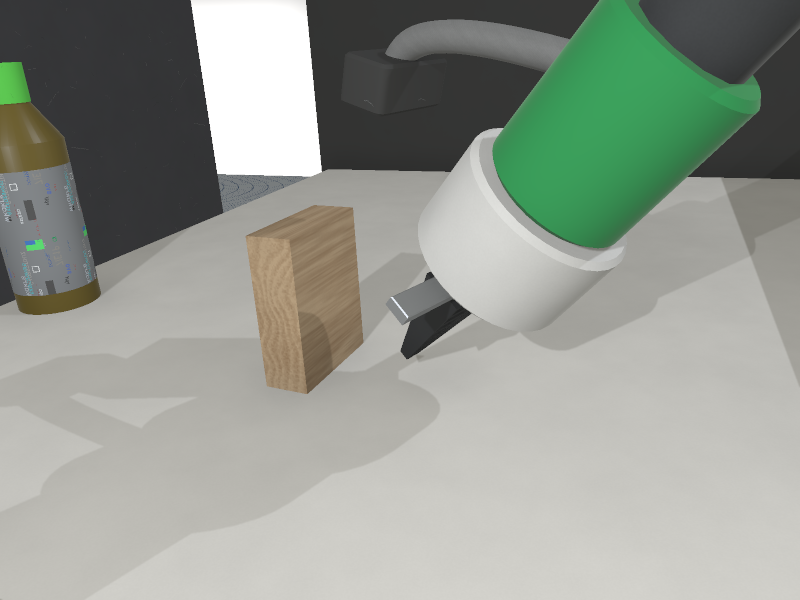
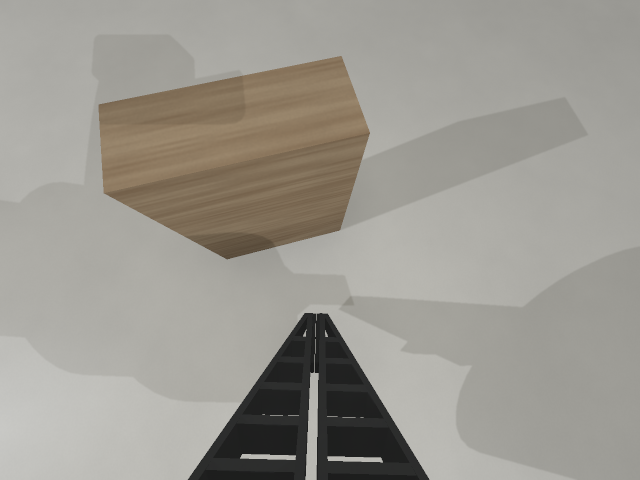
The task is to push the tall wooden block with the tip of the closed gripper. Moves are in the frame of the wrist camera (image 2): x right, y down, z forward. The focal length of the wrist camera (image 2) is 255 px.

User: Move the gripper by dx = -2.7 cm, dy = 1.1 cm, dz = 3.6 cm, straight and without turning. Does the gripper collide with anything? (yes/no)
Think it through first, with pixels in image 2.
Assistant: Path of the gripper's tip: [316, 318] to [274, 318]
Height above the table: 1.3 cm to -2.5 cm
After 1.5 cm, a finger hits the table at [292, 322].
Answer: yes

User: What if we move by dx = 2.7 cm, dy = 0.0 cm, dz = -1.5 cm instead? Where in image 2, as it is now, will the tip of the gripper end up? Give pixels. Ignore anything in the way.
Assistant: [378, 328]

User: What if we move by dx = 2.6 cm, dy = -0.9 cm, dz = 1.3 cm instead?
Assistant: [364, 293]

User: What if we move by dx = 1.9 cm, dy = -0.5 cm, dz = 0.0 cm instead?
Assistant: [354, 308]
